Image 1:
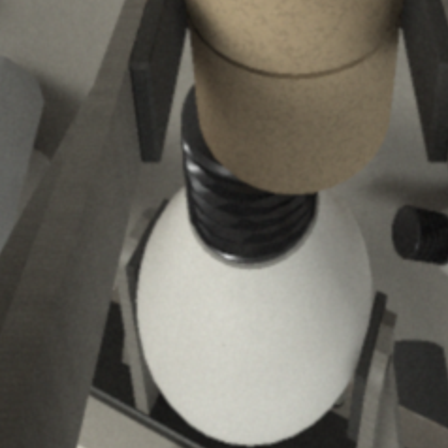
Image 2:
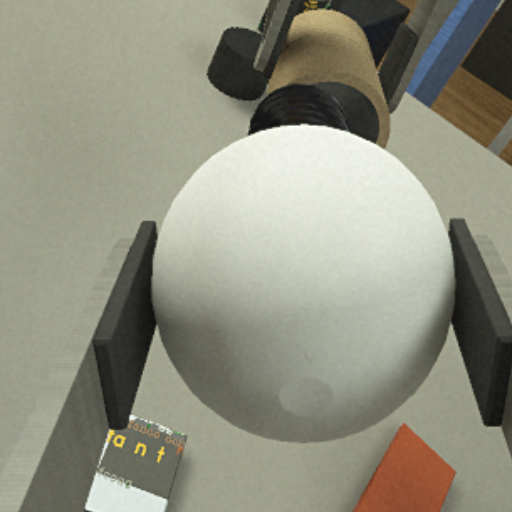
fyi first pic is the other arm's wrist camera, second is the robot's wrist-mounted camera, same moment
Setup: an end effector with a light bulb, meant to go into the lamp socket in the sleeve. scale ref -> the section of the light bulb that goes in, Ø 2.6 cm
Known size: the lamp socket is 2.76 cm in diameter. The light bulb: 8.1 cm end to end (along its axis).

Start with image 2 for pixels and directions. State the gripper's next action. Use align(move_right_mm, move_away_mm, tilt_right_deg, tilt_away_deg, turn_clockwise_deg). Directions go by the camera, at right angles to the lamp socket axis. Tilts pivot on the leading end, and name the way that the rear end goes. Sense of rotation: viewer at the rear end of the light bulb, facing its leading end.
align(7.2, 2.8, -1, 3, 0)
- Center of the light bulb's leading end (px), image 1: (251,108)
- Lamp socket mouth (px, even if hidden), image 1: (294,97)
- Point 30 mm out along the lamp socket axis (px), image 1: (294,194)
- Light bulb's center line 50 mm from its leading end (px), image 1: (255,267)
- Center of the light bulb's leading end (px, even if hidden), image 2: (299,127)
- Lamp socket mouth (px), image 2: (327,128)
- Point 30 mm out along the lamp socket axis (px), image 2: (333,195)
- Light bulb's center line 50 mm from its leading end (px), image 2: (302,248)
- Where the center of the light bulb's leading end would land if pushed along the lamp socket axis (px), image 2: (299,120)
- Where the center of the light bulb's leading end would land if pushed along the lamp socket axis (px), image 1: (250,95)
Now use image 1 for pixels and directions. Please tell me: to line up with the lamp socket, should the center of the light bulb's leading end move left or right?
Right
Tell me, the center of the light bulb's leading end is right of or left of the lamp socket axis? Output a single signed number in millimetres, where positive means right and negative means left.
-7.7
